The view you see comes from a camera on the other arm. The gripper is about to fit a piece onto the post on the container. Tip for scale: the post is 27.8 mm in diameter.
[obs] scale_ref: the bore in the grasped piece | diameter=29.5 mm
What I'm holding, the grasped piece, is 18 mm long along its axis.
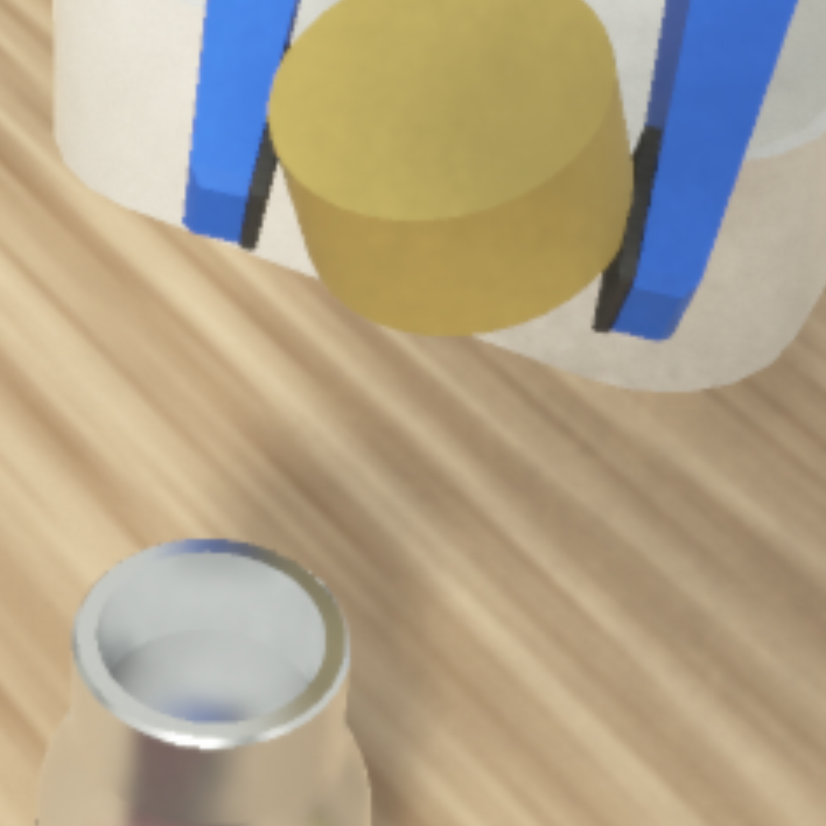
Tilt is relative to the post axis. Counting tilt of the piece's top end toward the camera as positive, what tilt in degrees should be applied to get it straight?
-11°
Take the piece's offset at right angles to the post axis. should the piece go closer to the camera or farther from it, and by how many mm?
closer to the camera, 38 mm
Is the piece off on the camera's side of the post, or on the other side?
the other side
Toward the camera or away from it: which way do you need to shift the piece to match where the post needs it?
Toward
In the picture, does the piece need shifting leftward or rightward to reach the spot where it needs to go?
It needs shifting leftward.
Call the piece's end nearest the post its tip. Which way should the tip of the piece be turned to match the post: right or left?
Left
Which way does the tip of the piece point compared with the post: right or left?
Right
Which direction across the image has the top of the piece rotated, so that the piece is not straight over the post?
Left
